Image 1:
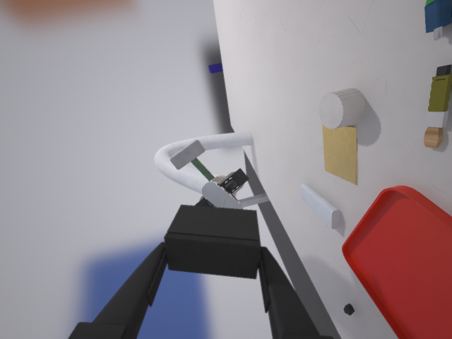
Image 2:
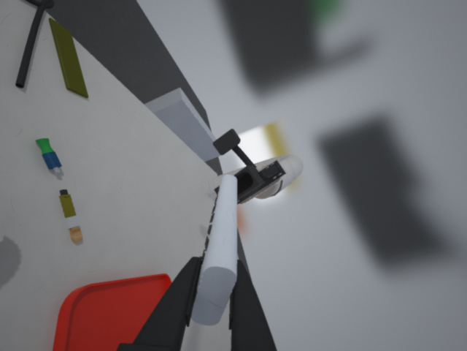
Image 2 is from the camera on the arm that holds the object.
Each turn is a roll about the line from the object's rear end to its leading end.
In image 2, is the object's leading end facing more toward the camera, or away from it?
away
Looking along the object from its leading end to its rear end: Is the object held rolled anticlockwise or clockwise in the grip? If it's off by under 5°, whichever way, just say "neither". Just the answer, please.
anticlockwise
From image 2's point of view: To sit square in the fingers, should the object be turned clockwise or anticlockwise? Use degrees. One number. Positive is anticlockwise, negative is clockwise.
12
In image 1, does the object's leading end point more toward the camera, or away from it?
toward
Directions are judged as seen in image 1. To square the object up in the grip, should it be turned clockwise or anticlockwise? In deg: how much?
clockwise, 12°
